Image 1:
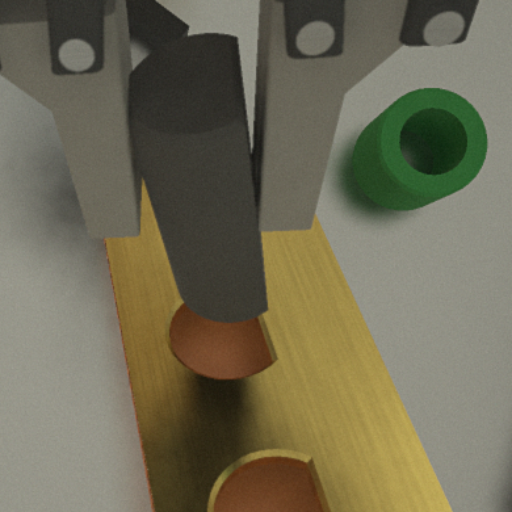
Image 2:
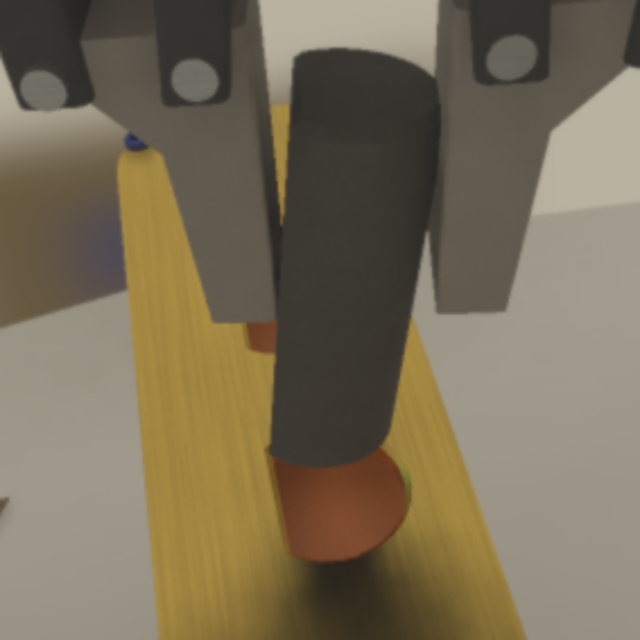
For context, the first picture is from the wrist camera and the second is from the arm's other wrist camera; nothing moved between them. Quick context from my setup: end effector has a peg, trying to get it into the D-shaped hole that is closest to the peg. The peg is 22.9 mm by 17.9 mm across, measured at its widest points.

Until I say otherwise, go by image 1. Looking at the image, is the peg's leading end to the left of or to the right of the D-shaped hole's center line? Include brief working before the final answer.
Tip at (232, 276), D-shaped hole at (226, 328)
Gap along the axis ≈ 18.0 mm
Pushed straight in, it lands at (231, 330)
Its miss has a component of 5.2 px to the right
Scale that way ≈ 4.54 px/mm
Offset = 5.2 / 4.54 = 1.1 mm
=> Right

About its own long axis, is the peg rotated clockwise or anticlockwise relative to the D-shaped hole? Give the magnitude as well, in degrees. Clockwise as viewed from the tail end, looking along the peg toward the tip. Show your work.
Across its tip, its midline runs from (194, 281) to (271, 272)
Matched to the D-shaped hole, that would run from (195, 286) to (270, 266)
So it's rolled about 11° clockwise
=> 11° clockwise

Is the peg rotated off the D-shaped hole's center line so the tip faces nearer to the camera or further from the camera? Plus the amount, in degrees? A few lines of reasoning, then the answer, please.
If it were straight, the peg would be seen about 41° from end-on
It's seen about 34° from end-on
Its tail end leans 41 - 34 = 7° nearer to the camera, so its tip points further from the camera
=> 7° further
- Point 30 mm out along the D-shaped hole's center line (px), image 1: (227, 233)
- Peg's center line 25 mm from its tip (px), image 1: (217, 198)
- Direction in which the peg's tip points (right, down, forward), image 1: [0.24, 0.50, 0.83]
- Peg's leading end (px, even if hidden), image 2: (314, 417)
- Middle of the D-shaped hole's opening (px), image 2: (327, 488)
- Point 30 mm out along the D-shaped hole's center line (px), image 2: (318, 366)
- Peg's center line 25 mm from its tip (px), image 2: (328, 280)
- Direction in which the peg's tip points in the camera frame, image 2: [-0.02, 0.72, 0.70]
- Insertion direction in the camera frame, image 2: [0.11, 0.62, 0.78]
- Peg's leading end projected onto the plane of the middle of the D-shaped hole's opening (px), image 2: (320, 485)
